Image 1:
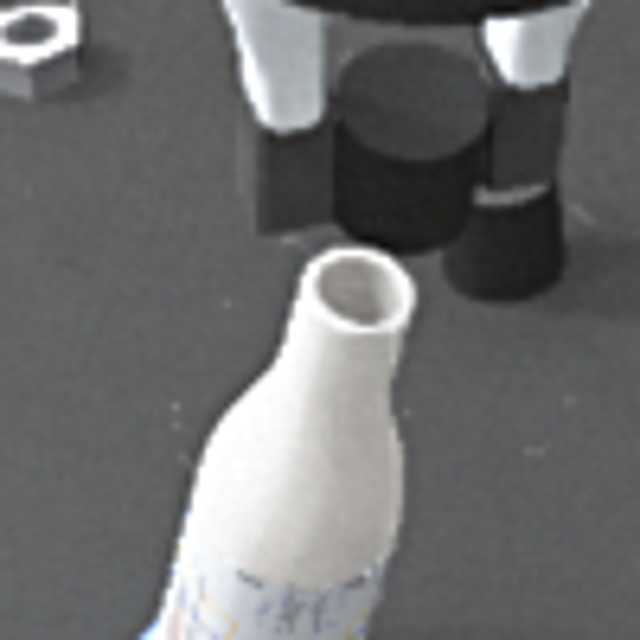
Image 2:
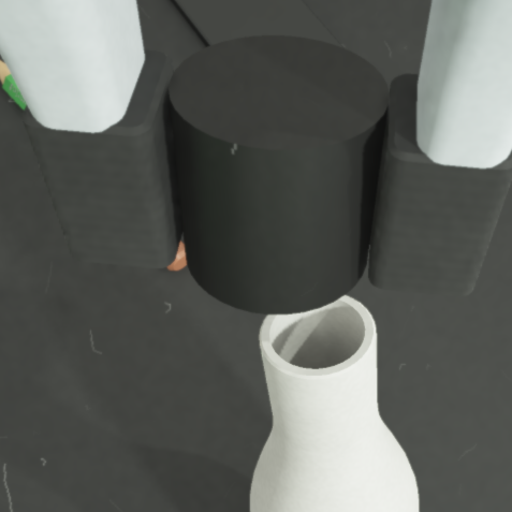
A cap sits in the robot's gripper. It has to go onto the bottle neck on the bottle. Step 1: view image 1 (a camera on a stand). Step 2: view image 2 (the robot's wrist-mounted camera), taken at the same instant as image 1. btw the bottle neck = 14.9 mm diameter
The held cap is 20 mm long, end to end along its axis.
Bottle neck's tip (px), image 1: (359, 290)
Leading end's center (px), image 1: (399, 197)
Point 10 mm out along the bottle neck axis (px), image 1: (373, 241)
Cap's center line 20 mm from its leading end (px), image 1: (412, 100)
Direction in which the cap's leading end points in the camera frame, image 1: [-0.08, 0.65, 0.75]
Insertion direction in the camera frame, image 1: [-0.18, 0.68, 0.71]
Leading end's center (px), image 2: (277, 250)
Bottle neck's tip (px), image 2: (317, 331)
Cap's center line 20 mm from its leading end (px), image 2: (280, 88)
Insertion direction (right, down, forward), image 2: [0.06, 0.71, 0.70]
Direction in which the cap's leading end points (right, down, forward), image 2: [-0.06, 0.71, 0.70]
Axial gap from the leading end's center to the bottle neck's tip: 16 mm
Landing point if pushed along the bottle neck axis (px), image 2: (290, 343)
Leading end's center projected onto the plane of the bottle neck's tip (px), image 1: (377, 275)

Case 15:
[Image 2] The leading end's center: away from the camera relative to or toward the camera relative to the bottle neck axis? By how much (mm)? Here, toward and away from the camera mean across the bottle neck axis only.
Toward, 2 mm

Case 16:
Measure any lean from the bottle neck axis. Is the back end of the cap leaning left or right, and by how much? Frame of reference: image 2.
Right, 6.7°

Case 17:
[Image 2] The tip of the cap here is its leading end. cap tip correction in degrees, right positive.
6.7

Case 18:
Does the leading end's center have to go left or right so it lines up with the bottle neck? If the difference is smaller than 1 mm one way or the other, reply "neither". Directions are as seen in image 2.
Right

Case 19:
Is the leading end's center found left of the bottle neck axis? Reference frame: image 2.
Yes

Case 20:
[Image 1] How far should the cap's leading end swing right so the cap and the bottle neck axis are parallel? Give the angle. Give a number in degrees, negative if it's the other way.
-5.5

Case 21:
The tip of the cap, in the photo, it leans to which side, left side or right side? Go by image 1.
right
